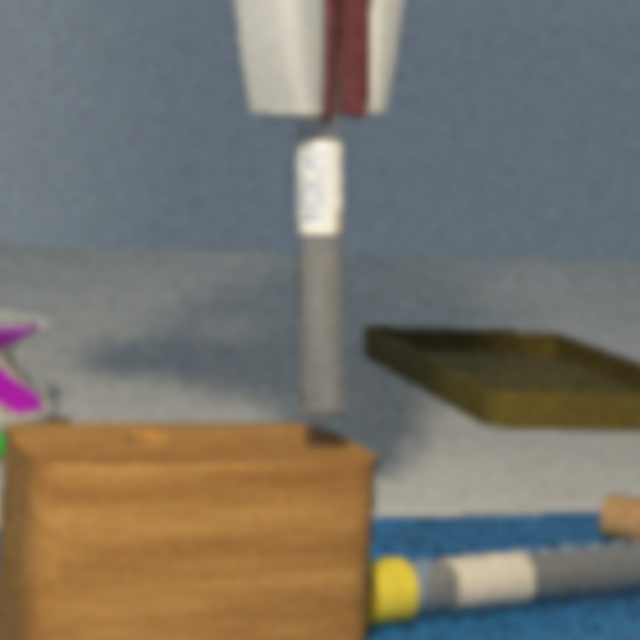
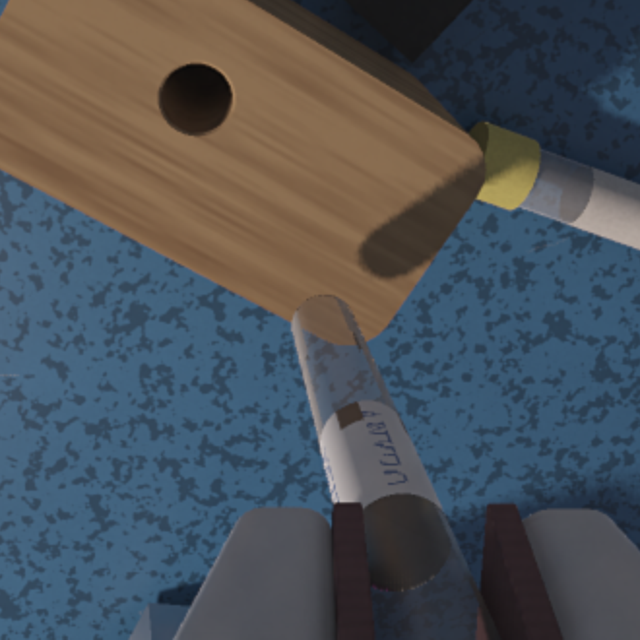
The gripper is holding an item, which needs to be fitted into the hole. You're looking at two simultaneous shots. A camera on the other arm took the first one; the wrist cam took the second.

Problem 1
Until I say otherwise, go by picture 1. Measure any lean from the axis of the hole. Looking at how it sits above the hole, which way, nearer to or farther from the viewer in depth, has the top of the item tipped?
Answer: Away from the viewer

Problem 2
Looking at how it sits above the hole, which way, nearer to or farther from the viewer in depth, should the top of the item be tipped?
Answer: Toward the viewer

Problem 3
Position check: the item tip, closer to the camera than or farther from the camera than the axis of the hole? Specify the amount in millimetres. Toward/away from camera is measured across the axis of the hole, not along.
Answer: Closer, 6 mm

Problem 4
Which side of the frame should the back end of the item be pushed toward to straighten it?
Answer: Right

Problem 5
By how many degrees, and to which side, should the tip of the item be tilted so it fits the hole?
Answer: 5° to the left
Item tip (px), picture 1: [324, 413]
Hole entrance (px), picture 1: [149, 437]
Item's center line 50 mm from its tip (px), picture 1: [319, 145]
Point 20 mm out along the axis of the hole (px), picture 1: [155, 333]
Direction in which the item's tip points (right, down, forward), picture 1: [0.02, 1.00, -0.06]
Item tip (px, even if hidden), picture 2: [322, 322]
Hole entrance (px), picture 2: [196, 99]
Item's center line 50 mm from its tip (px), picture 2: [398, 540]
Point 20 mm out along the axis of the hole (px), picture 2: [189, 140]
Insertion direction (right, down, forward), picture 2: [-0.07, -0.30, 0.95]
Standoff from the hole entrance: 8 mm
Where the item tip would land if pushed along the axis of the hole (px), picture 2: [317, 296]
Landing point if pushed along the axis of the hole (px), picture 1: [321, 455]
